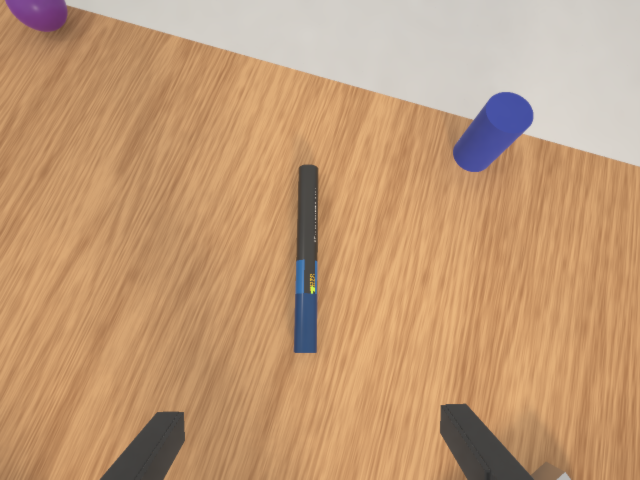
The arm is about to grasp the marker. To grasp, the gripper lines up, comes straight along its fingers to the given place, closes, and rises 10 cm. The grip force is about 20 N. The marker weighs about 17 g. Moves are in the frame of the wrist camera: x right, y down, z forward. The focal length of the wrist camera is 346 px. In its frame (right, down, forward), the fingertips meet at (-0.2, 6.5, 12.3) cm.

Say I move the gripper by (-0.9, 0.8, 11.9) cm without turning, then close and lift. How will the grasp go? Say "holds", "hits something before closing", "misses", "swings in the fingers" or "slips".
holds

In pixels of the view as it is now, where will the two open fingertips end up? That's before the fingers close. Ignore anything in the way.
(238, 346) and (368, 343)

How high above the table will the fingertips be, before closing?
0.7 cm

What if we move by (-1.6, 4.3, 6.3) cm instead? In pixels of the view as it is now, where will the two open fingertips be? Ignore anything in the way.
(201, 442) and (370, 437)
